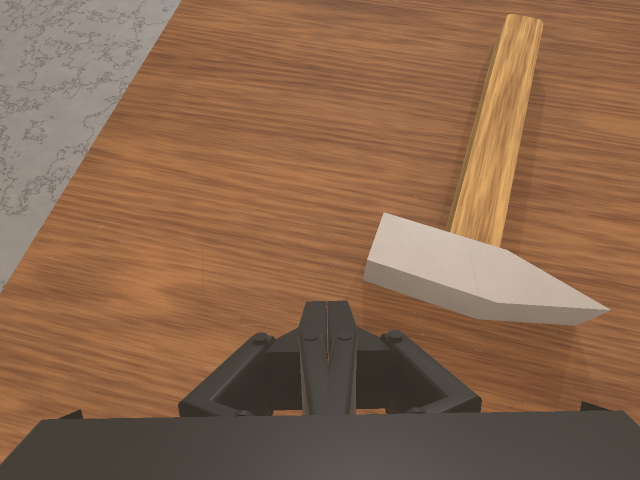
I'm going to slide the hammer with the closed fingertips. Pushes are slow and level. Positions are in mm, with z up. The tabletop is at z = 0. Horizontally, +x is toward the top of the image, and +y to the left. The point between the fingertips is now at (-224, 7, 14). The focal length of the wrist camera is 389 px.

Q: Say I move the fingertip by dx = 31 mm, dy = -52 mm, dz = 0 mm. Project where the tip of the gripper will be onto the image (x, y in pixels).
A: (453, 250)

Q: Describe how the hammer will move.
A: It slides, and turns clockwise by about 20° (seen from above).

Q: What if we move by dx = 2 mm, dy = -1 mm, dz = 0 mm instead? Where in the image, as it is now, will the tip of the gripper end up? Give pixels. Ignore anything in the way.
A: (329, 319)

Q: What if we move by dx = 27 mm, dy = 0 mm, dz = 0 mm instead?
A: (326, 260)

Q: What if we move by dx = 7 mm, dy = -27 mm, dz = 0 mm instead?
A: (398, 307)
